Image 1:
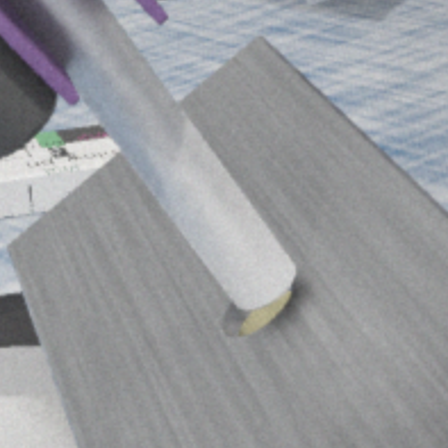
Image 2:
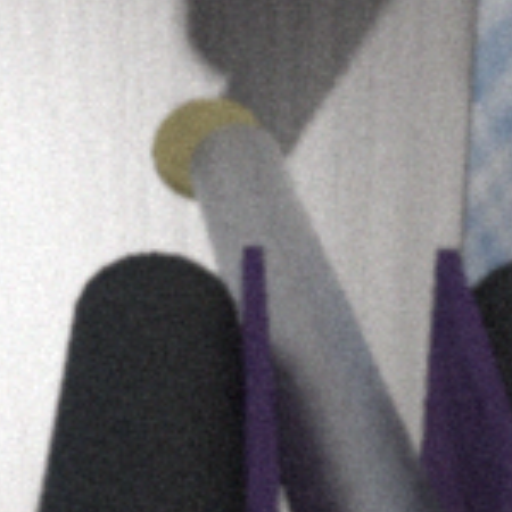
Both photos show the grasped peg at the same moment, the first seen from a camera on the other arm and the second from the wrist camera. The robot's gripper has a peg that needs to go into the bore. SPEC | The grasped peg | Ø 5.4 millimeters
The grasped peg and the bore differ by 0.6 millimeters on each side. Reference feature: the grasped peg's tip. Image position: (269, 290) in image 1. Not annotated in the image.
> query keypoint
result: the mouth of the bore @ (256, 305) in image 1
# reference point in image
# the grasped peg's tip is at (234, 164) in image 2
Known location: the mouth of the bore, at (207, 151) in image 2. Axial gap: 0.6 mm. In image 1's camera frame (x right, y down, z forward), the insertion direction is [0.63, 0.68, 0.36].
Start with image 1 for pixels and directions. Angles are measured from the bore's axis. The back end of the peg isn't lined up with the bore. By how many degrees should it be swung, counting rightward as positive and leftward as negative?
-4°

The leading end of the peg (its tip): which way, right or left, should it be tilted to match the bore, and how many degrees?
Right, 4°

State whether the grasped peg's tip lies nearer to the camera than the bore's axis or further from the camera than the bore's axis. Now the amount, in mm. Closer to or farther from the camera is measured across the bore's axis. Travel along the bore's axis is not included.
0.7 mm nearer

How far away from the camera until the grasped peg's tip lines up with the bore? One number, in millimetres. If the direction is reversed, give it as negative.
0.7
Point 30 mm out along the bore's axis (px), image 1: (7, 19)
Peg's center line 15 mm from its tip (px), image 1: (160, 142)
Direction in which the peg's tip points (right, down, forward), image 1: [0.58, 0.73, 0.36]
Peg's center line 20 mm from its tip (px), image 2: (294, 324)
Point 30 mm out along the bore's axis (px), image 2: (245, 425)
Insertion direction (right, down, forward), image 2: [-0.05, -0.41, 0.91]
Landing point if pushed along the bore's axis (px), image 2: (234, 160)
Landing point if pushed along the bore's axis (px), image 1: (273, 295)

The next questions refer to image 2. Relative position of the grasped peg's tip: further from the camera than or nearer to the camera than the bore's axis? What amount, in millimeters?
0.8 mm further

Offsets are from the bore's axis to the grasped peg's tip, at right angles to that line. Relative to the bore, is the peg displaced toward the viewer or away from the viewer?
Away from the viewer
